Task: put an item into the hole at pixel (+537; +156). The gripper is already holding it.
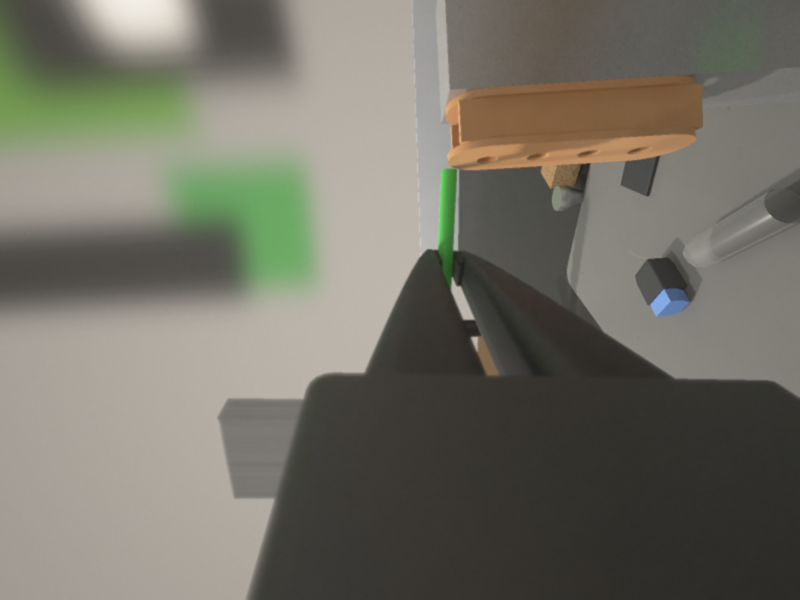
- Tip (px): (449, 170)
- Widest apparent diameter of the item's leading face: 16 px
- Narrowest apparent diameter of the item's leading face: 4 px
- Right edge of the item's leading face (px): (457, 169)
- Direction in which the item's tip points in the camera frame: [0.03, -0.99, -0.10]
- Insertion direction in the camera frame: [-0.06, -1.00, -0.05]
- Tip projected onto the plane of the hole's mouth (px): (449, 168)
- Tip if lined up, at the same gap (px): (537, 158)
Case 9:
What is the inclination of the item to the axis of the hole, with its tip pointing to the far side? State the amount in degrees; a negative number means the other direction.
-1.9
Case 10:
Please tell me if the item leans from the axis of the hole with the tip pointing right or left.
Right
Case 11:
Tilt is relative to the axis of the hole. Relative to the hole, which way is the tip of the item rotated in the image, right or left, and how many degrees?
Right, 5.9 degrees
